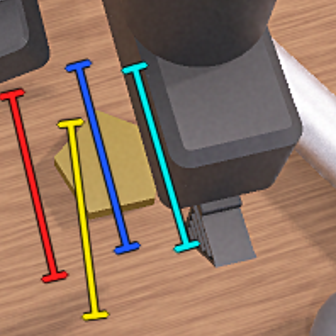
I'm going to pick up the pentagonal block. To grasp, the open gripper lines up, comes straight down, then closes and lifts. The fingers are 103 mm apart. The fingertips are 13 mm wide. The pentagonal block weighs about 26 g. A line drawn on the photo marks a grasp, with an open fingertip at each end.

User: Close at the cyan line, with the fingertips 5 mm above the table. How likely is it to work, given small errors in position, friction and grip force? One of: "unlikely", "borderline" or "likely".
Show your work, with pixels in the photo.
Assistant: Open fingertips: (134, 67) and (186, 246)
Way in: clear.
The fingers overlap it by 9 mm from their tips.
They meet a corner or a slope.
That's too steep for friction to hold.
Answer: unlikely
